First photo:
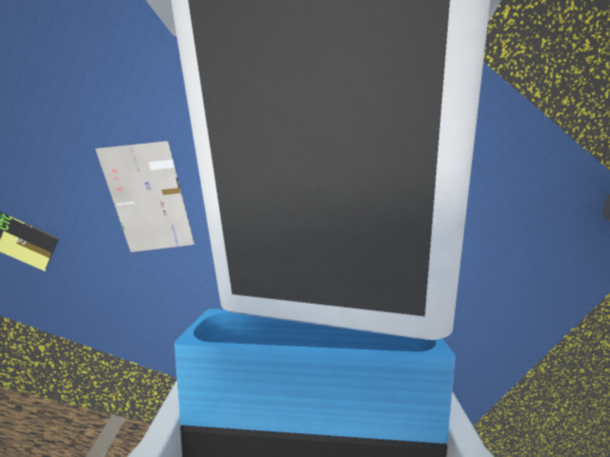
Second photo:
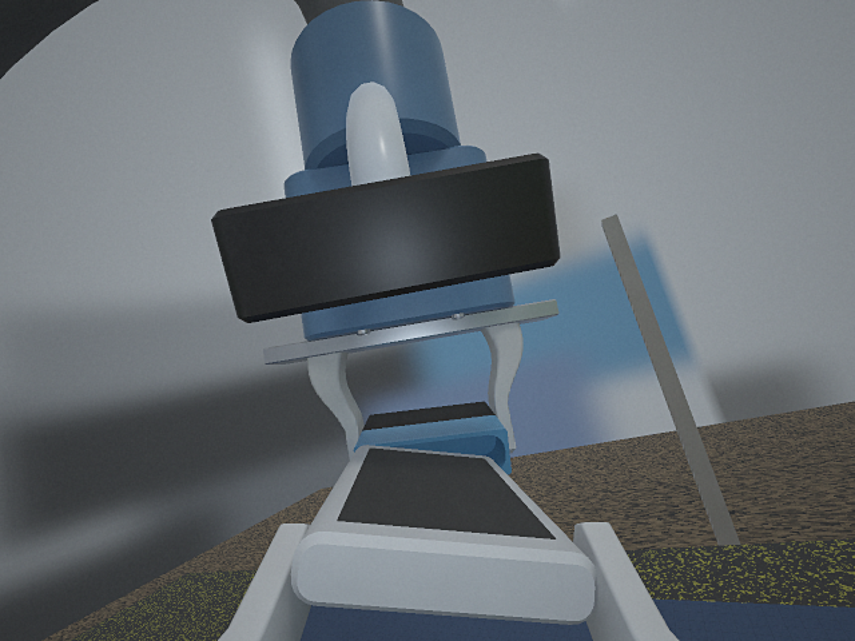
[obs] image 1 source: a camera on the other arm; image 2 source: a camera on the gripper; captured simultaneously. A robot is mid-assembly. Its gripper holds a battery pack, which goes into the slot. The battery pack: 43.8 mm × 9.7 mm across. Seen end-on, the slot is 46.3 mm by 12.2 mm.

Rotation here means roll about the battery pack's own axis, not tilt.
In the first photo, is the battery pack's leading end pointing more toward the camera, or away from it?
Away
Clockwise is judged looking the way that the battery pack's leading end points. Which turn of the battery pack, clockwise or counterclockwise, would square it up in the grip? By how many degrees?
Counterclockwise, 7 deg
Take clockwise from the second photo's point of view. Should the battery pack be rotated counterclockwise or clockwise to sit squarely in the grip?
Counterclockwise
